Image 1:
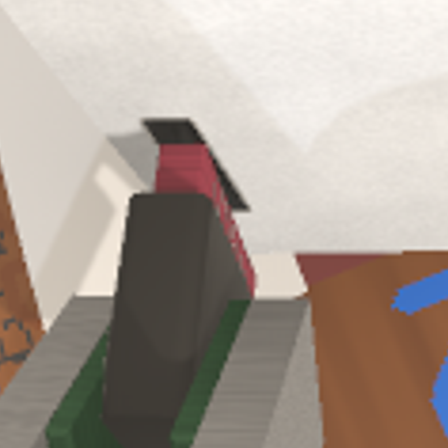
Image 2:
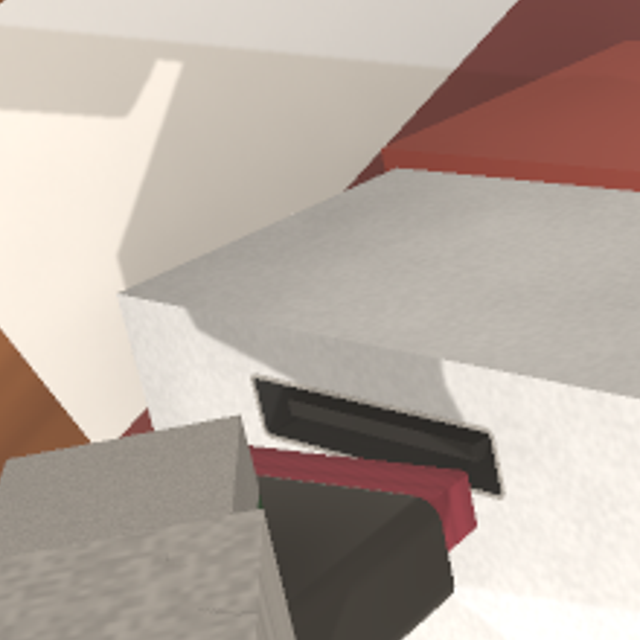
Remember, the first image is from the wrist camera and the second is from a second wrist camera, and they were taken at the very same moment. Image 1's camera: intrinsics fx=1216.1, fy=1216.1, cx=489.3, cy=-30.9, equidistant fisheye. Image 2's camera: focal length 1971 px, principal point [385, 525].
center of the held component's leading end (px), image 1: [211, 214]
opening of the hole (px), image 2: [370, 433]
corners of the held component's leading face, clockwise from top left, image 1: [159, 142], [205, 141], [256, 275], [217, 275]
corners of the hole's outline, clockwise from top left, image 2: [253, 377], [490, 432], [502, 496], [267, 433]
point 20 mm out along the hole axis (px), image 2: [173, 540]
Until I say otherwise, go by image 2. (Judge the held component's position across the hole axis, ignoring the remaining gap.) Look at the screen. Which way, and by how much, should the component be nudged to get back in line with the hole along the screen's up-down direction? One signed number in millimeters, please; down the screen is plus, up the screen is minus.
-1.5 mm
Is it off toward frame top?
No
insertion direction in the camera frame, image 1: [-0.02, -0.87, 0.50]
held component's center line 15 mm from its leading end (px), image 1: [198, 337]
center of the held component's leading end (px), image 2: [325, 479]
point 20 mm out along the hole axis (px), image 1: [189, 344]
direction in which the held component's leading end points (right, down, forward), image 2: [0.57, -0.47, 0.68]
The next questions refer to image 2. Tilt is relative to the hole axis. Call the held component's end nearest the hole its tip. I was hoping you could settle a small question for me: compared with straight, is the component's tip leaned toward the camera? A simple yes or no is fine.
No
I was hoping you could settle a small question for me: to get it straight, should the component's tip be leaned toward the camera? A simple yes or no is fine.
Yes
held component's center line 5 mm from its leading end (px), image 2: [286, 508]
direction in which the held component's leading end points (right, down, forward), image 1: [-0.03, -0.74, 0.67]
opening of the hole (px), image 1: [200, 169]
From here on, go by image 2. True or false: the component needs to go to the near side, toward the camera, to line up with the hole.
True
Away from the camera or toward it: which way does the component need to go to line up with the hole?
toward
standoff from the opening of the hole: 5.3 mm
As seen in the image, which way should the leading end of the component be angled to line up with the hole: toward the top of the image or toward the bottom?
bottom
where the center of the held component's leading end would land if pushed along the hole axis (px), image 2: [374, 452]
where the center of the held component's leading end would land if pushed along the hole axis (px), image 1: [214, 169]
